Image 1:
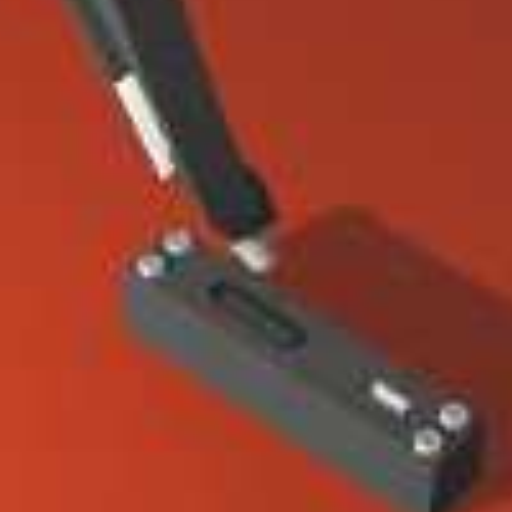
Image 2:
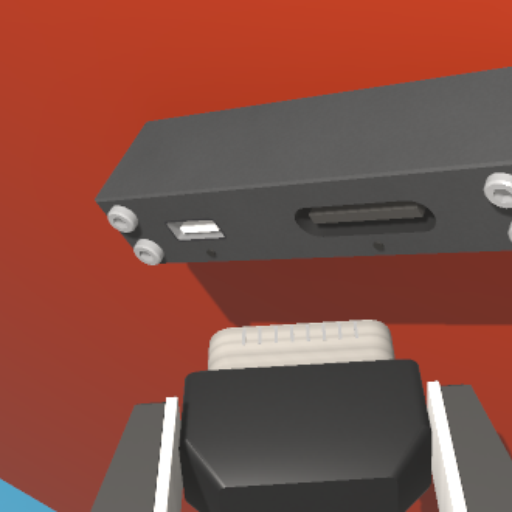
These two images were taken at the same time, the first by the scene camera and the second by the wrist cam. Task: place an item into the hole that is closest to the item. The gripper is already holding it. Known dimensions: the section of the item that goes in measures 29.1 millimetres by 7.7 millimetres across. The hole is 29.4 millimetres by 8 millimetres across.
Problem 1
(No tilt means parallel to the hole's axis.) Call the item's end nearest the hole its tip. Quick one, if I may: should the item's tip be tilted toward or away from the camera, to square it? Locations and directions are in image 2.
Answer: Toward

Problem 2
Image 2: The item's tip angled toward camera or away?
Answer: away

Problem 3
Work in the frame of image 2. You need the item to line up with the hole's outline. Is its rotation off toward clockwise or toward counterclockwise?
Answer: It's off toward clockwise.

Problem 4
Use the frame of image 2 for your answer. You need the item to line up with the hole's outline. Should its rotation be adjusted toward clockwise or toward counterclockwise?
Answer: It should be adjusted toward counterclockwise.

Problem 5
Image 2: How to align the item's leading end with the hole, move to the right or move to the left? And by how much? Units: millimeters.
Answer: 2 mm right

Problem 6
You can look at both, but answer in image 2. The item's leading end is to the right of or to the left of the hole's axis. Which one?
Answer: Left

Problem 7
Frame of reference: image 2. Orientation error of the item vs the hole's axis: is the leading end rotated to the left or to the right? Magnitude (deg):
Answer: 19° left

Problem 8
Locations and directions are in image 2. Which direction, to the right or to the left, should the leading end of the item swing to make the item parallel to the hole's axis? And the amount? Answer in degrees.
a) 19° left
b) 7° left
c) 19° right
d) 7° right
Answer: c

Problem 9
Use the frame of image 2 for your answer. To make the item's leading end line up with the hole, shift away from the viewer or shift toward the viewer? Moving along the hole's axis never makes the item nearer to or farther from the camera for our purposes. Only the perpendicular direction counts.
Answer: Away

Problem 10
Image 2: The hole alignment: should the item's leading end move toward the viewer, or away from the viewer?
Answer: Away
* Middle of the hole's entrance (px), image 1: (258, 314)
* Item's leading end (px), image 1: (251, 245)
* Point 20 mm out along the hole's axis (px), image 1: (257, 259)
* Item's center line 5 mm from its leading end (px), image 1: (243, 228)
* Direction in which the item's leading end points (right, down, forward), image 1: [0.37, 0.81, 0.46]
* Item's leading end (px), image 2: (300, 341)
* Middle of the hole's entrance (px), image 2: (362, 219)
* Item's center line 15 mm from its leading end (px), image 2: (304, 419)
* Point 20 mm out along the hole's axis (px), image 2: (325, 313)
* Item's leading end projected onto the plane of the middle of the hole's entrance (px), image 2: (354, 209)
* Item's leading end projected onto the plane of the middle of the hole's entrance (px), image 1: (251, 321)

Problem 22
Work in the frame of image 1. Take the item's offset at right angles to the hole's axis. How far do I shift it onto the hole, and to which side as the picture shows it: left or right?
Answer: 2 mm to the right
